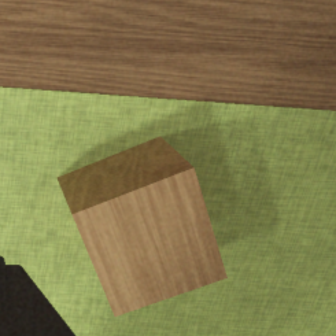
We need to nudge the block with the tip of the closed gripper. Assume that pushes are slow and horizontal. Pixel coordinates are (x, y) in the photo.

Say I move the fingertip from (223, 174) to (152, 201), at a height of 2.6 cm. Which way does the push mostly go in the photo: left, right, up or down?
left

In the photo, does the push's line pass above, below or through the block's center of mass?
Above it

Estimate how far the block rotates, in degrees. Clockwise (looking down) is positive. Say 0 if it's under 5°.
-26
